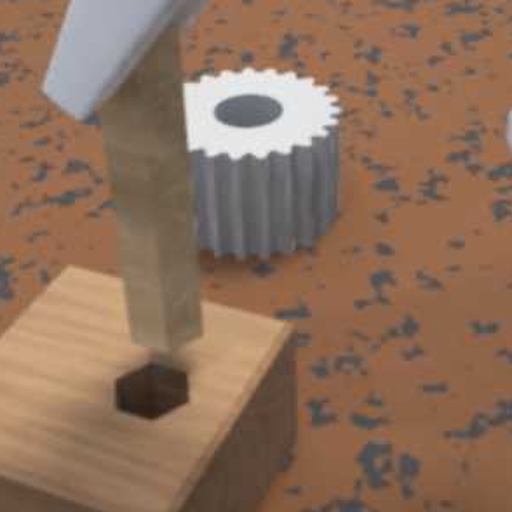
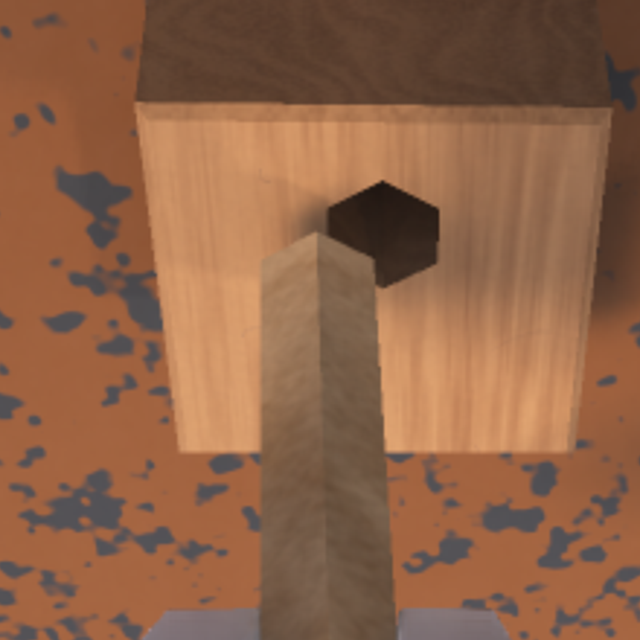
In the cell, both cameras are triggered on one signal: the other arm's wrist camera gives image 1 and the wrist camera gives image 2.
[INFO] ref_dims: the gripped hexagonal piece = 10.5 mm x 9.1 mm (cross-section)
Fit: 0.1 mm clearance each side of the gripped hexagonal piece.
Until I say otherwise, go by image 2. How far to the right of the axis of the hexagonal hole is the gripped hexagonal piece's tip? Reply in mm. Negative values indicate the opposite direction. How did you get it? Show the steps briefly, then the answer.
Tip at [318, 287], hexagonal hole at [383, 236]
Gap along the axis ≈ 6.7 mm
Pushed straight in, it lands at [319, 236]
Its miss has a component of 63.9 px to the left
Scale that way ≈ 11.92 px/mm
Offset = 63.9 / 11.92 = 5.4 mm
Final answer: -5.4

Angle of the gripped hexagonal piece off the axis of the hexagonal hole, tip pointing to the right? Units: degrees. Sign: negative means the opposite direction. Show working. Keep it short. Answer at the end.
Tip at [318, 287]
30 mm back along its center line: [326, 543]
If it were straight, that would be at [314, 551]
The difference has a component of 12.6 px to the right
At about 13.93 px/mm, that's 12.6 / 13.93 = 0.9 mm
Its back end leans asin(0.9 / 30) = 2° that way, so its tip points to the left
Final answer: -2

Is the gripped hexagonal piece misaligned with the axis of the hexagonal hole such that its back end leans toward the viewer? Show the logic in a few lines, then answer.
Tip at [318, 287]
30 mm back along its center line: [326, 543]
If it were straight, that would be at [314, 551]
The difference has a component of 8.4 px toward the viewer
At about 9.85 px/mm, that's 8.4 / 9.85 = 0.9 mm
Its back end leans asin(0.9 / 30) = 2° that way, so its tip points away from the viewer
Final answer: Yes
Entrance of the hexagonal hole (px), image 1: [152, 390]
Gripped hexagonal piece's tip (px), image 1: [166, 324]
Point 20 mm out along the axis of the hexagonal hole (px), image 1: [135, 265]
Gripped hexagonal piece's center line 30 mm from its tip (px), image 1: [145, 123]
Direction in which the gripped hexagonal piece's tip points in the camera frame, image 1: [0.03, 0.79, 0.62]
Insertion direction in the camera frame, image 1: [0.04, 0.81, 0.59]
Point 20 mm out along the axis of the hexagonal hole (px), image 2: [385, 396]
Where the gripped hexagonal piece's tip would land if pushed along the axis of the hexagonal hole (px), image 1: [171, 363]
